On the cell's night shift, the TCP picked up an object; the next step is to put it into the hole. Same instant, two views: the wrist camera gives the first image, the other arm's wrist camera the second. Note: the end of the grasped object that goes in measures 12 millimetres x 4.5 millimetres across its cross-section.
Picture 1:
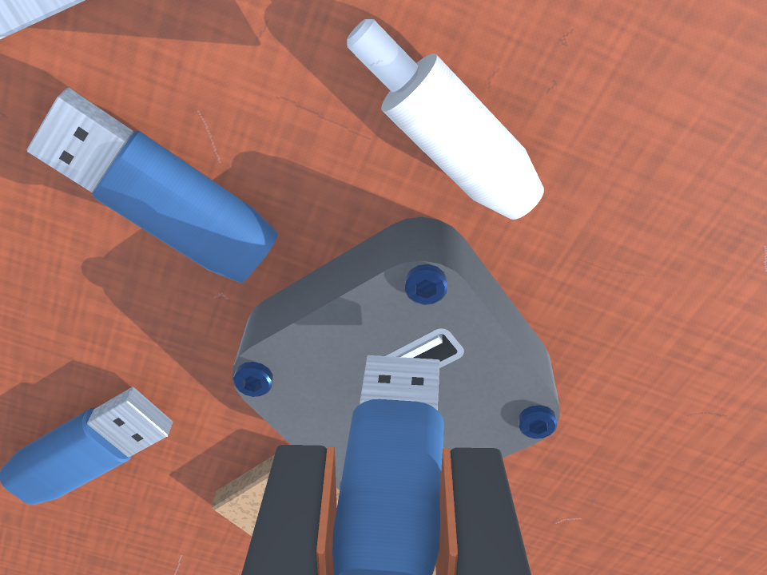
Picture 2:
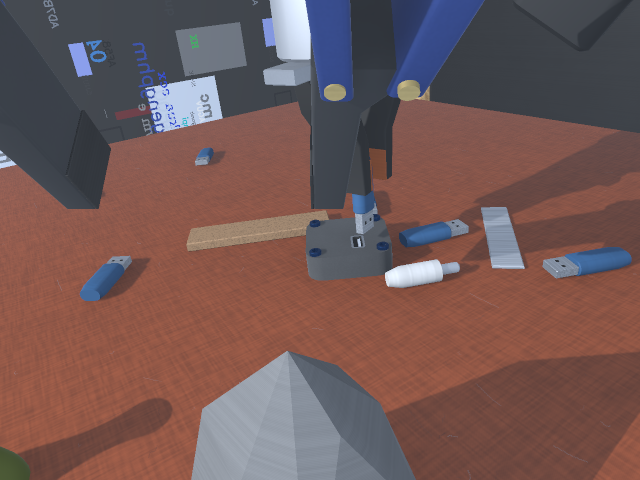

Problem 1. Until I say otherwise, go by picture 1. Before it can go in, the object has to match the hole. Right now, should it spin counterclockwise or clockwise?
counterclockwise

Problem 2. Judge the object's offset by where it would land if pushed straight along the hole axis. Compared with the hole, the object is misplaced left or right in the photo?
Left

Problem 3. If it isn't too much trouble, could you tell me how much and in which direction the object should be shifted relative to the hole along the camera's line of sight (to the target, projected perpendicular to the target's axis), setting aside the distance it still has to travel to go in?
3.7 mm away from the camera

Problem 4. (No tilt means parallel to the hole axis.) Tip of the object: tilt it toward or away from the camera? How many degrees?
Away, 2°

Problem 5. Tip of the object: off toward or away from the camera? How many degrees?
Toward, 2°

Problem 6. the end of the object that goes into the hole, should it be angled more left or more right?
left
